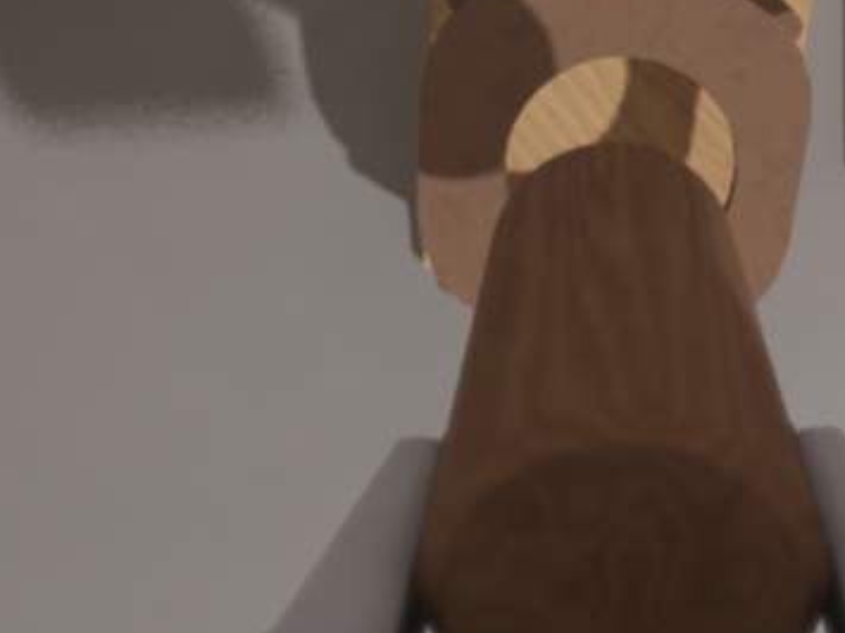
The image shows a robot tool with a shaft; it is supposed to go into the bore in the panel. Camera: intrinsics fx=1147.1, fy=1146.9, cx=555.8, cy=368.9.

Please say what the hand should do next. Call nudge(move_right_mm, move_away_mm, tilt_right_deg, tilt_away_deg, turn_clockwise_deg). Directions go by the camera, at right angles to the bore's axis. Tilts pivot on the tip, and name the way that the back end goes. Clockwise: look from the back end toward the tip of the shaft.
nudge(1.6, -0.1, 0, 0, 0)
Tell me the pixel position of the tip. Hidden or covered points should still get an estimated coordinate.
x=611, y=255
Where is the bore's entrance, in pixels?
x=620, y=174
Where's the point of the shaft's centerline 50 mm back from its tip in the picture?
x=617, y=448
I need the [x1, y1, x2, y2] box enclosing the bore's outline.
[504, 56, 736, 282]
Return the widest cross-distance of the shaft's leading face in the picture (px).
210 px
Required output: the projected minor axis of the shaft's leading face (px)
195 px
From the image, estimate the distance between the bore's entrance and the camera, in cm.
18.6 cm
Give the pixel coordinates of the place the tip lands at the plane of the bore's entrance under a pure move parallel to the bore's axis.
x=609, y=175
